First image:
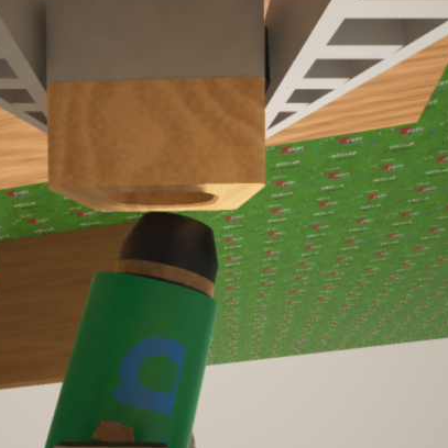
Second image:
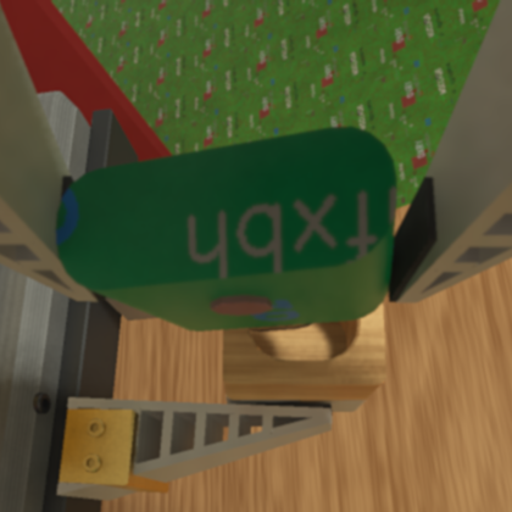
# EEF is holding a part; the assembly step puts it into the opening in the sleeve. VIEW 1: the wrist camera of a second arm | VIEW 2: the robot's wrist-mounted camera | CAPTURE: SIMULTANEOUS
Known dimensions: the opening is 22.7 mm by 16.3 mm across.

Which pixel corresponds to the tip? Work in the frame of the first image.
(177, 231)
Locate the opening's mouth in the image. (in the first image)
(161, 201)
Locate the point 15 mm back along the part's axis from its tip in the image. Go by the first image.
(152, 332)
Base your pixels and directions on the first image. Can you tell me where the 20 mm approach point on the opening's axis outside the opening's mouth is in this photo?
(163, 328)
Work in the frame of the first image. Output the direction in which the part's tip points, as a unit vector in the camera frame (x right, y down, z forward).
[0.23, -0.94, 0.23]
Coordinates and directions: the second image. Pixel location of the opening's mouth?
(303, 321)
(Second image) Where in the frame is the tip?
(283, 299)
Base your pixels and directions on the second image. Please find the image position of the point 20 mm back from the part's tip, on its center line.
(259, 272)
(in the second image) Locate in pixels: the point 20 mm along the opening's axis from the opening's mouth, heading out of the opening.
(317, 272)
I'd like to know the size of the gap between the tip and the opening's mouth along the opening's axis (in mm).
5 mm
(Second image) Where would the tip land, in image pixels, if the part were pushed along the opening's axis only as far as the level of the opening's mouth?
(281, 310)
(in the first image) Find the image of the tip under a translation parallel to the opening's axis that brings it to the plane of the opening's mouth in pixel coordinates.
(176, 197)
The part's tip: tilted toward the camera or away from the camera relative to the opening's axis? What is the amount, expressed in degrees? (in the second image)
Away, 17°
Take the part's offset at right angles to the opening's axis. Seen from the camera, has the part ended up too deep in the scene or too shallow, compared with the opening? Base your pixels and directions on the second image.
Too deep
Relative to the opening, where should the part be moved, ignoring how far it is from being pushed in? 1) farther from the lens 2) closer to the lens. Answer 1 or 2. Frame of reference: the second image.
2
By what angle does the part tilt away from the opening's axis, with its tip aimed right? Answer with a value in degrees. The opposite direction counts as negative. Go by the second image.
12
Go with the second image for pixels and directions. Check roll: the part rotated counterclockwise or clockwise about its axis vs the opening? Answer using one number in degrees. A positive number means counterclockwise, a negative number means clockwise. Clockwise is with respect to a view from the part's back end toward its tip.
0
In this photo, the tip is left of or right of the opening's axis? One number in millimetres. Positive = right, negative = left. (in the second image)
-5
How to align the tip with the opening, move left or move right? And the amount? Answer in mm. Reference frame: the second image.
Right, 5 mm
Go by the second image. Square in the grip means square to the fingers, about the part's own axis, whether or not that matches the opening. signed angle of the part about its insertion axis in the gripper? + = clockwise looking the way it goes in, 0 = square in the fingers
-2°
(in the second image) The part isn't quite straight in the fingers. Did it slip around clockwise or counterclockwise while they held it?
It slipped around counterclockwise, 2 degrees.
